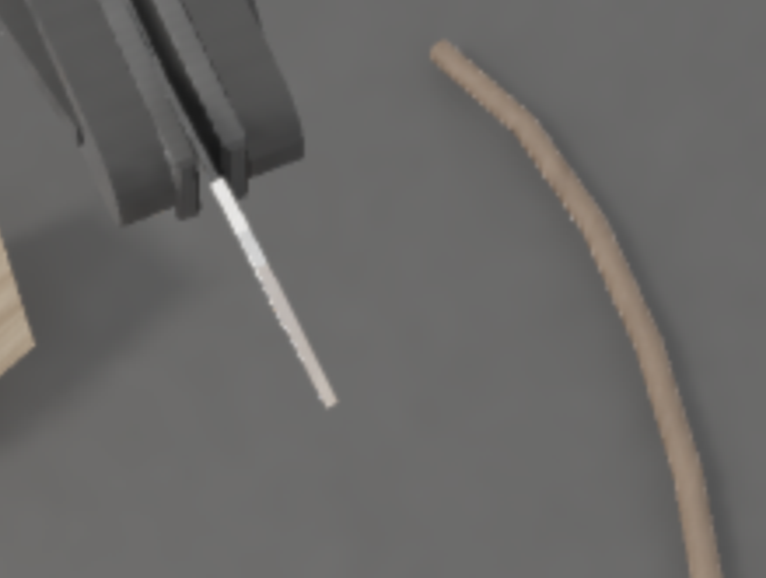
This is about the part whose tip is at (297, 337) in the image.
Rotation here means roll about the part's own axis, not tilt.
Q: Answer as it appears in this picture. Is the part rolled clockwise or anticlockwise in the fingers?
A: anticlockwise
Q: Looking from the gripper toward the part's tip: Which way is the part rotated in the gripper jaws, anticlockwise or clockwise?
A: clockwise
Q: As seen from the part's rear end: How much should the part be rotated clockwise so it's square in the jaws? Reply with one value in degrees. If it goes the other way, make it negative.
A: -11
